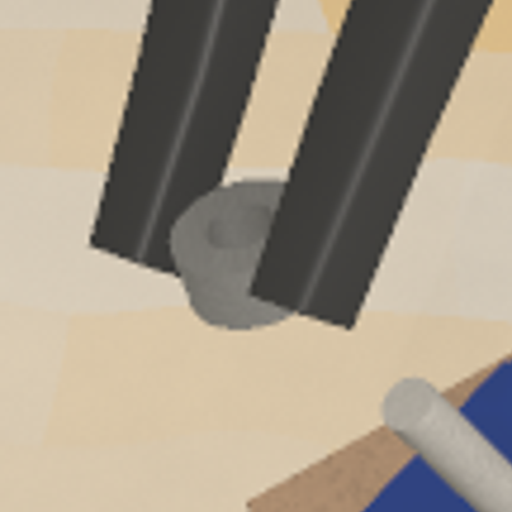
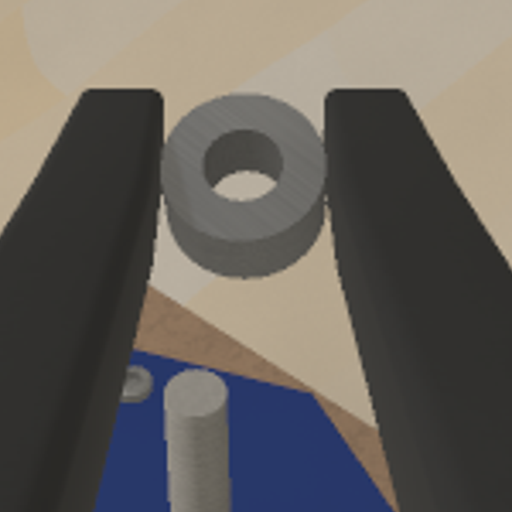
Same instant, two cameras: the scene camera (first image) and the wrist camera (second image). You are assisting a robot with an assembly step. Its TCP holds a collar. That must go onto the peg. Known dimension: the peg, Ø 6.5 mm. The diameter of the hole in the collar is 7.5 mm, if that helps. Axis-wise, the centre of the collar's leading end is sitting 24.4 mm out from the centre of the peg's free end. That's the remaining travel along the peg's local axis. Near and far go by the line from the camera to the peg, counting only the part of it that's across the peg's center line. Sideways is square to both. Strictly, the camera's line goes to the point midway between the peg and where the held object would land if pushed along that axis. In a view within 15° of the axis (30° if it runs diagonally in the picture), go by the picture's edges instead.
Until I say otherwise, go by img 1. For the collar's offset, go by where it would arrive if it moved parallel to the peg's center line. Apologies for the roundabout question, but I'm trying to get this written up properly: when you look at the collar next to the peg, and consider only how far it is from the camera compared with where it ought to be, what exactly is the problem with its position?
It's too far from the camera

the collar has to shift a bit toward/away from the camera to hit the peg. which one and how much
toward, 5 mm

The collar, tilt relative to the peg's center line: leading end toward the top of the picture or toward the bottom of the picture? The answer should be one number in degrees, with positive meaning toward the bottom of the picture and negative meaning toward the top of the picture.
21
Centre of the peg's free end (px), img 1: [407, 403]
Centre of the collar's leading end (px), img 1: [259, 282]
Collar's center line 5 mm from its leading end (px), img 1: [247, 246]
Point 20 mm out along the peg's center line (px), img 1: [318, 316]
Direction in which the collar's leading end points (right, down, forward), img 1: [0.28, 0.73, 0.63]
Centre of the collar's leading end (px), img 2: [246, 205]
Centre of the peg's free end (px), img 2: [195, 392]
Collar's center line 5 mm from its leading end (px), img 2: [244, 179]
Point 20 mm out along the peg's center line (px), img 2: [188, 241]
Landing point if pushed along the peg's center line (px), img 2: [250, 393]
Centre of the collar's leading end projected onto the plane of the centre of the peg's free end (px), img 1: [369, 388]

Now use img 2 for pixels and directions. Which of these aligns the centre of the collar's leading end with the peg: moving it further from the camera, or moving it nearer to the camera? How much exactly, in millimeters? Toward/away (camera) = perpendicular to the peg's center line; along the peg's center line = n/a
0 mm
